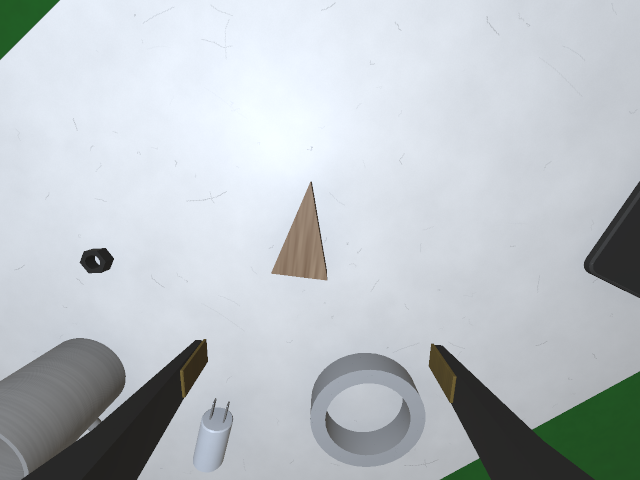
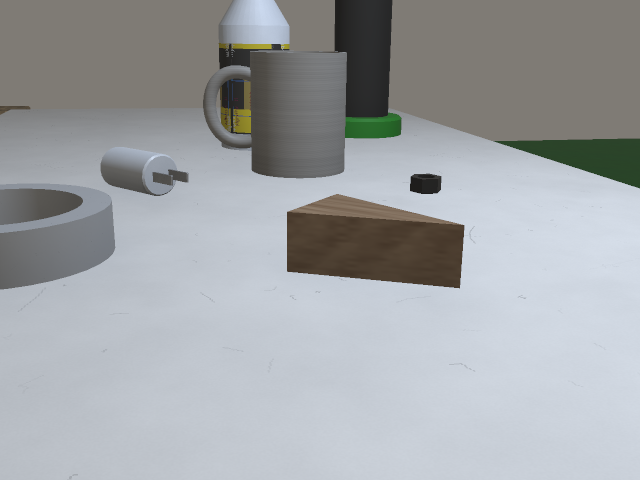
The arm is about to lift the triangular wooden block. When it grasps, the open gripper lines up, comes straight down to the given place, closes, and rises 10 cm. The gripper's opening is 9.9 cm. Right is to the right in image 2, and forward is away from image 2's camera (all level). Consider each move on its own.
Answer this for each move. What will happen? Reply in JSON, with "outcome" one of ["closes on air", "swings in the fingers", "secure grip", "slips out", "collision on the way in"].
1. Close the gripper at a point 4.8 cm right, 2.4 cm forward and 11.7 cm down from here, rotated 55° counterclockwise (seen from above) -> {"outcome": "collision on the way in"}
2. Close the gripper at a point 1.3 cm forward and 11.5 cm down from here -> {"outcome": "slips out"}
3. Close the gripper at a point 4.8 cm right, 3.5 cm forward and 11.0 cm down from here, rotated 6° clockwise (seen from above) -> {"outcome": "collision on the way in"}
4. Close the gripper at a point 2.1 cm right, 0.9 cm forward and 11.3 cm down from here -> {"outcome": "secure grip"}
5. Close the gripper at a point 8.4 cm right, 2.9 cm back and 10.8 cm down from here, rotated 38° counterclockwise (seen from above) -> {"outcome": "closes on air"}
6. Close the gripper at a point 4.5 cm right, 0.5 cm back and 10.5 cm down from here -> {"outcome": "secure grip"}
